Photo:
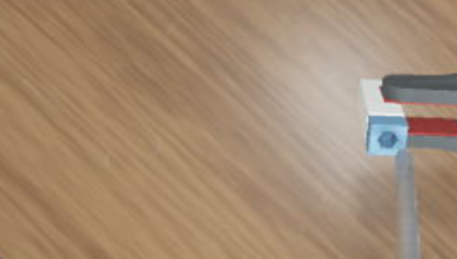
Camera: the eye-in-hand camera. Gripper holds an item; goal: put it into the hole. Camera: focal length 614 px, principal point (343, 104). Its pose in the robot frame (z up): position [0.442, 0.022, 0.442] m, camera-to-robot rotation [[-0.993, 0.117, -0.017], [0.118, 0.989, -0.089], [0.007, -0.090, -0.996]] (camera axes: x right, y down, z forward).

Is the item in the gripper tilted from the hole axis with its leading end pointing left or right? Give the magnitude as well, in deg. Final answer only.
7° right
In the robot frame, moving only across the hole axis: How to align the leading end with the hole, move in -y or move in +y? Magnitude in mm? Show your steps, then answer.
Move right ≈ -3.3 mm, along [-0.98, -0.17, 0.09]
Move away from the camera ≈ -4.0 mm, along [-0.19, 0.86, -0.47]
y: -3.3 × -0.17 + -4.0 × 0.86 = -2.9 mm
So: 2.9 mm -y
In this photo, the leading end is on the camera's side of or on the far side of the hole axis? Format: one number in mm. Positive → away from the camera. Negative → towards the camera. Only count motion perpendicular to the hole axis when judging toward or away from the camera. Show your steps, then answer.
Leading end at (403, 155), hole at (388, 141)
Gap along the axis ≈ 4.1 mm
Pushed straight in, it lands at (401, 149)
Its miss has a component of 11.6 px away from the camera
Scale that way ≈ 2.92 px/mm
Offset = 11.6 / 2.92 = 4.0 mm
So: +4.0
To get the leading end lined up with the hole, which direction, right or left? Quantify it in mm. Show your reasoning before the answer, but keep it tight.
Leading end at (403, 155), hole at (388, 141)
Gap along the axis ≈ 4.1 mm
Pushed straight in, it lands at (401, 149)
Its miss has a component of 10.9 px right
Scale that way ≈ 3.31 px/mm
Offset = 10.9 / 3.31 = 3.3 mm
So: 3.3 mm left
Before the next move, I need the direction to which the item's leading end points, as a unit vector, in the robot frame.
[-0.13, -0.43, -0.89]
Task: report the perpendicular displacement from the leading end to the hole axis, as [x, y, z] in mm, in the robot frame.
[4.0, -2.9, 1.6]
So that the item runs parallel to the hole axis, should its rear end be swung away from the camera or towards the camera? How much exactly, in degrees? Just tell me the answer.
4° away
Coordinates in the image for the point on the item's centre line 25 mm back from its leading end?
(405, 197)
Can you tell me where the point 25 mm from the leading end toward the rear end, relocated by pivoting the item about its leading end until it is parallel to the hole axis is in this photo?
(418, 200)
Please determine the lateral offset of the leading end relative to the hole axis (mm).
5.2
